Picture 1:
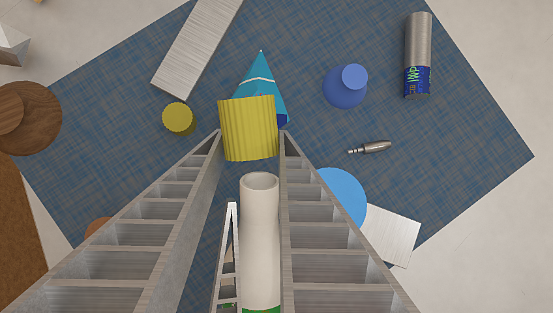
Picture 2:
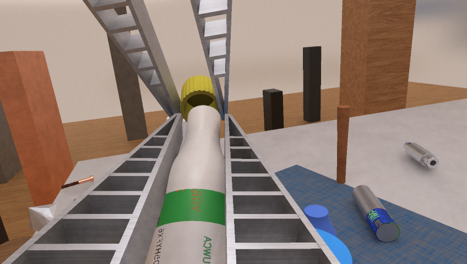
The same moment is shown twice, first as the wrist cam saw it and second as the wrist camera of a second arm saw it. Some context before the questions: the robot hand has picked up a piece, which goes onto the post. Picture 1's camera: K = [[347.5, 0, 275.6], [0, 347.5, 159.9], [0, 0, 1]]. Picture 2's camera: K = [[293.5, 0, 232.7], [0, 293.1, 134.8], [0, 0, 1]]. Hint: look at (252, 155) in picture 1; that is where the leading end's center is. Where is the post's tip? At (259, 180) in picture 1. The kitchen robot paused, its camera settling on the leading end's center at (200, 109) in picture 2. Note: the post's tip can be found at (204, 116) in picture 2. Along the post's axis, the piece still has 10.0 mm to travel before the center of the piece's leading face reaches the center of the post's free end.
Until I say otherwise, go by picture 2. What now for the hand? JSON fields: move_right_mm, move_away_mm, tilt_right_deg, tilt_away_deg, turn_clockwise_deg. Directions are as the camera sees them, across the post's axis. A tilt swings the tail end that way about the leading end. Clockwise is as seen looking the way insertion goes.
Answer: {"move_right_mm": 2.2, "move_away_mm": -3.9, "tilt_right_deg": 4, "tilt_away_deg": -17, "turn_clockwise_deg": 0}
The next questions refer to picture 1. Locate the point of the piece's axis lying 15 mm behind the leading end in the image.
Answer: (248, 119)
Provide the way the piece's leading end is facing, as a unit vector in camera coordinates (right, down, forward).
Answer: [0.11, 0.98, 0.18]
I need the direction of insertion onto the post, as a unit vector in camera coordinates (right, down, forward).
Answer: [-0.03, 0.90, 0.43]
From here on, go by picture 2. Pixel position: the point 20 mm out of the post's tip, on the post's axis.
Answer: (205, 92)
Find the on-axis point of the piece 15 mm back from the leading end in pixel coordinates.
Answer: (200, 98)
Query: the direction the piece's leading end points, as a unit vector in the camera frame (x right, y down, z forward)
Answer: [0.12, 0.52, -0.85]
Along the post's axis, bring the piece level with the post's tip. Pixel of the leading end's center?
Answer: (199, 121)
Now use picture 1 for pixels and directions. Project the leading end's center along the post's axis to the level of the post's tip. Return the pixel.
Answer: (252, 176)
